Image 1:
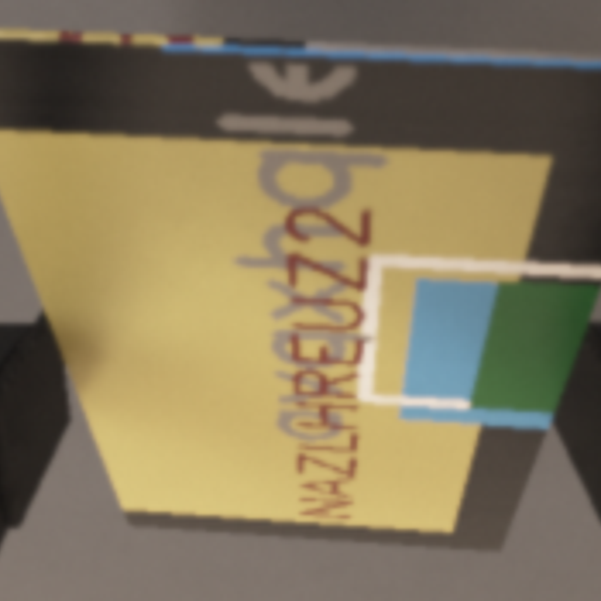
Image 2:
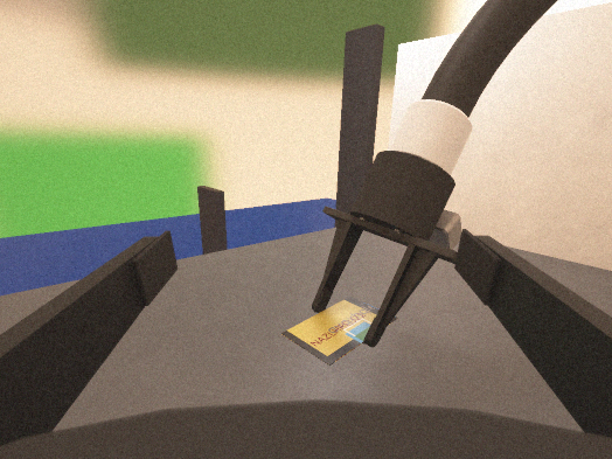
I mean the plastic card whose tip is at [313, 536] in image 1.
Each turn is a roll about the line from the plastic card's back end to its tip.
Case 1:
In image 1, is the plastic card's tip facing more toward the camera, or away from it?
away

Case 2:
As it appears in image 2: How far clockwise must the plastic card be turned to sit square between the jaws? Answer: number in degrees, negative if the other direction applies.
4.7
